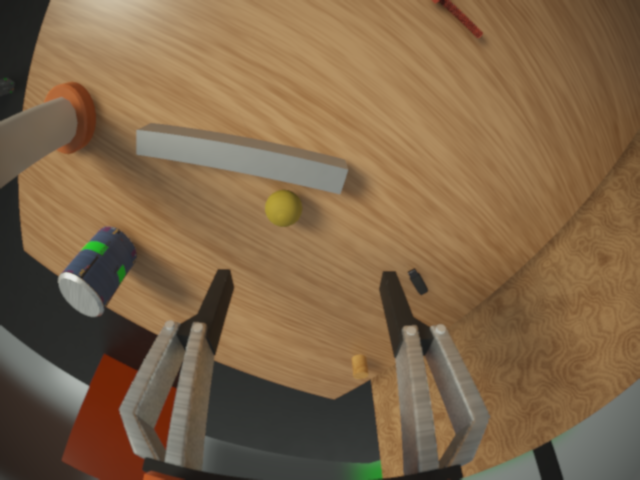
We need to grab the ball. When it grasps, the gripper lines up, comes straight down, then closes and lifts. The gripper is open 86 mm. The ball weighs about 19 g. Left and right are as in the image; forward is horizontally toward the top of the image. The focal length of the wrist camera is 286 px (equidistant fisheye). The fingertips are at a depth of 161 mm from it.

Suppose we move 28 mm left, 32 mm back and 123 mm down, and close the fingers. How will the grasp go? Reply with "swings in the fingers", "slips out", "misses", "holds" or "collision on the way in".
misses

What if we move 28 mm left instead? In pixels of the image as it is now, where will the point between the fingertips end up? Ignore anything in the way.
[257, 280]

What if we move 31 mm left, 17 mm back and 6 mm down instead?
[258, 293]

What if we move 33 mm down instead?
[307, 246]

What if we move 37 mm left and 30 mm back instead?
[251, 314]

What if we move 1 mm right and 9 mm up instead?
[307, 292]

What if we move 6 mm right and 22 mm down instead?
[316, 256]

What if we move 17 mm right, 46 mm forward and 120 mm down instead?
[329, 141]

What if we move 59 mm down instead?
[308, 225]
